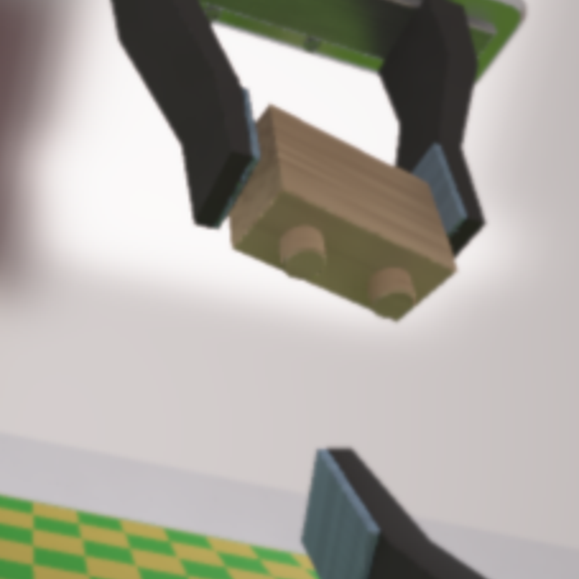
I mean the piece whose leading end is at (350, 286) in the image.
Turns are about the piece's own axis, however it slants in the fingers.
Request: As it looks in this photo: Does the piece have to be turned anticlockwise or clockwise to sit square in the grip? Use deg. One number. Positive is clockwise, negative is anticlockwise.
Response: -9.5

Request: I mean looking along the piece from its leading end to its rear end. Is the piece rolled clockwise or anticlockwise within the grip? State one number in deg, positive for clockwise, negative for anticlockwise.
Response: +9.5
